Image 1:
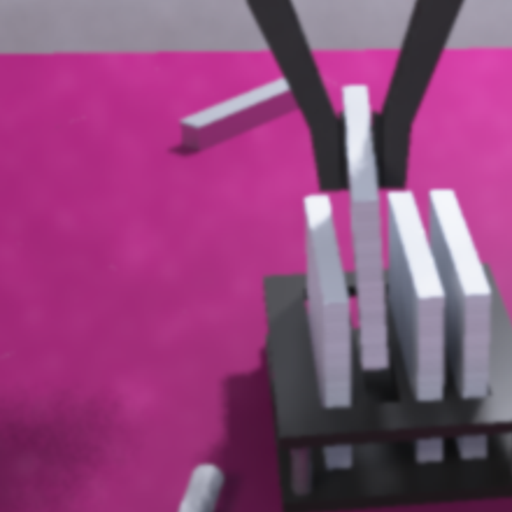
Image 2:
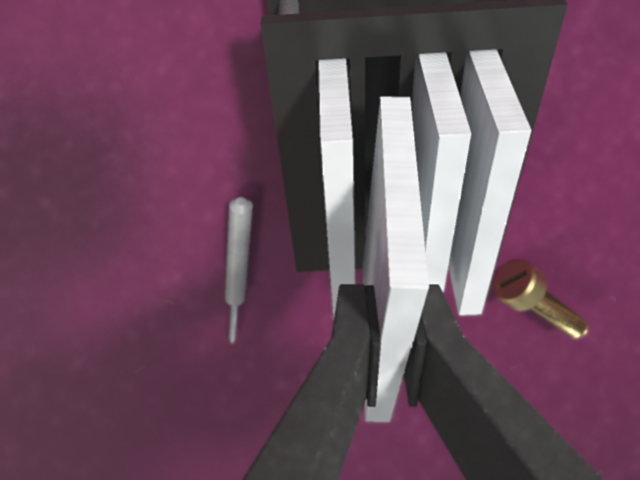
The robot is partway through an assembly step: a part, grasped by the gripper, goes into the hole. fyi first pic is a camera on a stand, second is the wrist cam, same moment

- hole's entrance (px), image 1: [371, 340]
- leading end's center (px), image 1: [369, 301]
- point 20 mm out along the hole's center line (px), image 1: [370, 276]
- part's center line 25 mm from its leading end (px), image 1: [364, 222]
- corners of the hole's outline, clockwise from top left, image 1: [344, 286], [373, 284], [401, 401], [368, 404]
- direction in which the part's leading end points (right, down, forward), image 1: [0.01, 0.86, 0.52]
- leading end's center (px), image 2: [382, 195]
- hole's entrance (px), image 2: [380, 164]
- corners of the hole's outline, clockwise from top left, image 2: [364, 57], [401, 55], [391, 243], [364, 244]
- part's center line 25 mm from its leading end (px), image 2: [385, 272]
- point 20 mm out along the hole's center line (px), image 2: [386, 215]
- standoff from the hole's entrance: 12.4 mm
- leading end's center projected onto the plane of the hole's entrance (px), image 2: [378, 164]
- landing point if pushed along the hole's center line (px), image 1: [369, 340]

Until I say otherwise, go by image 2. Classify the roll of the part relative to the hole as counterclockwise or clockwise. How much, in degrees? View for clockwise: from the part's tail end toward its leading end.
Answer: 3° clockwise

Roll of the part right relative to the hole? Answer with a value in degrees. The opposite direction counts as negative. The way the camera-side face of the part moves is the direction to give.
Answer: 3

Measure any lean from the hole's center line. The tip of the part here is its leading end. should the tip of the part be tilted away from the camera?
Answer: yes

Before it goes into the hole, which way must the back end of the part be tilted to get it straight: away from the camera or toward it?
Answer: The back end must be tilted 4° toward the camera.

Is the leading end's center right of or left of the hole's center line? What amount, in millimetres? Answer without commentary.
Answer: 0.5 mm left

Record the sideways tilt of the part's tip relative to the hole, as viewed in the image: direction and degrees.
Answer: Right, 3°

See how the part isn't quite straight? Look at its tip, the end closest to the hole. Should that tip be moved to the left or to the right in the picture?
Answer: Left

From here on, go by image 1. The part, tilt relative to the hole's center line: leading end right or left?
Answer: right
